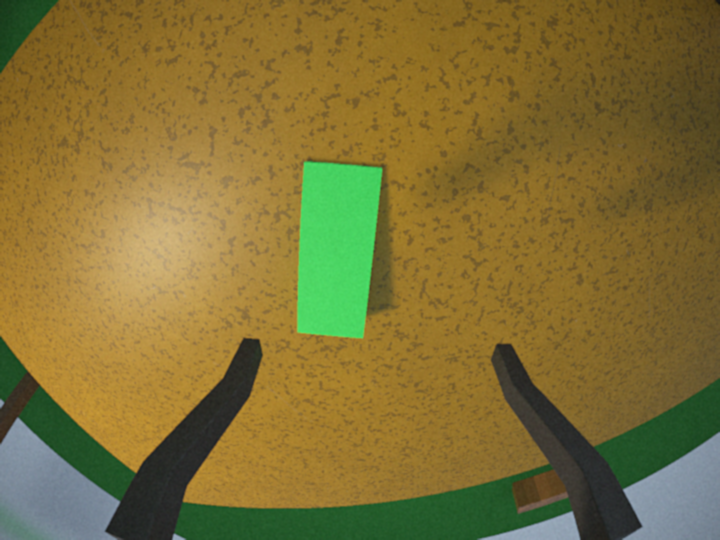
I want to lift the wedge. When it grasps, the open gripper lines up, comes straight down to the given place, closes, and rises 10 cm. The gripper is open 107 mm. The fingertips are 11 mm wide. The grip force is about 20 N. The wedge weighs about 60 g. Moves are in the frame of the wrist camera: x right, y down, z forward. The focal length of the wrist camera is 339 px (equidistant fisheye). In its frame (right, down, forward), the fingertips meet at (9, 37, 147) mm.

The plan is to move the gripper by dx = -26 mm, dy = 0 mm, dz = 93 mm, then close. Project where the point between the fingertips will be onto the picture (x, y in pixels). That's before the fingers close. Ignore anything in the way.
(335, 321)

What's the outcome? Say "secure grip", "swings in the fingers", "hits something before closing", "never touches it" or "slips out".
secure grip

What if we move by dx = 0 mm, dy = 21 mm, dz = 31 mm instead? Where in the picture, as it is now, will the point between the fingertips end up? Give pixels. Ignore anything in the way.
(376, 376)

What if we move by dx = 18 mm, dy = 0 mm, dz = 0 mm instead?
(420, 352)

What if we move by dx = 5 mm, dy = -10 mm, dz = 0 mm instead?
(391, 330)

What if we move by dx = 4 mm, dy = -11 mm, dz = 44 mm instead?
(382, 315)

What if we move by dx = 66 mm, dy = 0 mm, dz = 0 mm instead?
(517, 347)

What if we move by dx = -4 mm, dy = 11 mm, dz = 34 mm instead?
(368, 357)

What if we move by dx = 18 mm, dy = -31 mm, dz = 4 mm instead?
(419, 283)

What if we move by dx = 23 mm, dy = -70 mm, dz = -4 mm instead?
(432, 194)
